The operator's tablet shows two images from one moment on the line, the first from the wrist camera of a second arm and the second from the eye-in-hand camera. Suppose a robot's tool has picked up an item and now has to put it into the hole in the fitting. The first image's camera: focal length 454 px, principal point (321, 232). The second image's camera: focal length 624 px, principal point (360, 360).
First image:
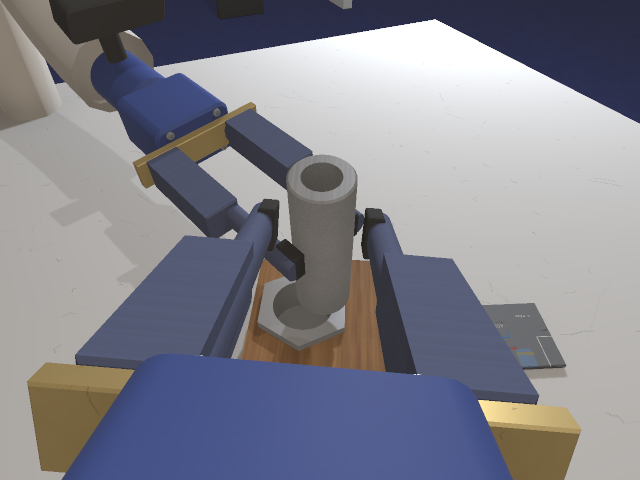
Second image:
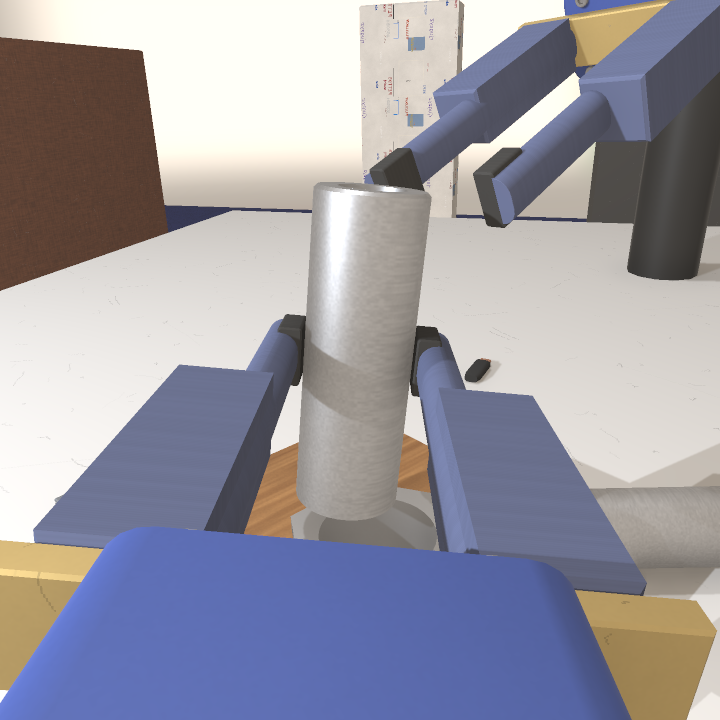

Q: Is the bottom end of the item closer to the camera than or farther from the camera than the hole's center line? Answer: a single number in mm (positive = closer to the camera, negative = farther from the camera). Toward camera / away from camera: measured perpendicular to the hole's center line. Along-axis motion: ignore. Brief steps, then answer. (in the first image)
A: The first image: tip at (323, 291), hole at (303, 304)
The second image: tip at (346, 491), hole at (377, 533)
Let g be the gap along the axis, d the offset away from the first image's camera, and s the offset to the right in the first image
s ≈ 12.1 mm
In the first image it looks 7.6 mm out along the axis: 0.61 g + 0.79 d - 0.03 s = 7.6
In the second image it looks 12.9 mm out along the axis: 0.78 g - 0.45 d + 0.43 s = 12.9
Solving: g = 10.8 mm, d = 1.7 mm
Answer: -1.7

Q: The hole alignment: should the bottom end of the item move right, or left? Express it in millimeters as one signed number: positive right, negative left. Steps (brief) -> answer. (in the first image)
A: Tip at (323, 291), hole at (303, 304)
Gap along the axis ≈ 10.7 mm
Pushed straight in, it lands at (322, 302)
Its miss has a component of 19.5 px right
Scale that way ≈ 1.61 px/mm
Offset = 19.5 / 1.61 = 12.1 mm
Answer: -12.1

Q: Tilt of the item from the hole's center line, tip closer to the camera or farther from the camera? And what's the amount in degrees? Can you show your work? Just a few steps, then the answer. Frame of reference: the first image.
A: Tip at (323, 291)
50 mm back along its center line: (322, 239)
If it were straight, that would be at (325, 231)
The difference has a component of 7.7 px closer to the camera
At about 1.31 px/mm, that's 7.7 / 1.31 = 5.9 mm
Its back end leans asin(5.9 / 50) = 7° that way, so its tip points farther from the camera
Answer: 7 deg farther

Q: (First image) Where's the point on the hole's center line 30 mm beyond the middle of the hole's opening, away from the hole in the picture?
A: (302, 272)

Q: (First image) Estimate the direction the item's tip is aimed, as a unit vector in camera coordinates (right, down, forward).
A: [0.01, 0.64, 0.77]

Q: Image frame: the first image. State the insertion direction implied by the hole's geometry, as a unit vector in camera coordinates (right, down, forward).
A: [-0.02, 0.73, 0.69]

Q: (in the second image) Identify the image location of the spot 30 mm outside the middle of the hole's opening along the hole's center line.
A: (376, 451)

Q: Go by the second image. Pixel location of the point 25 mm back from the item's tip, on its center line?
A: (352, 420)

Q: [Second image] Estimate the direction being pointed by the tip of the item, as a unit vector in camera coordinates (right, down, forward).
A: [-0.08, 0.94, 0.33]

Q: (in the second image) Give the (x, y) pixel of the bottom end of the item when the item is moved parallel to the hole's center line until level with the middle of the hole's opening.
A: (347, 518)
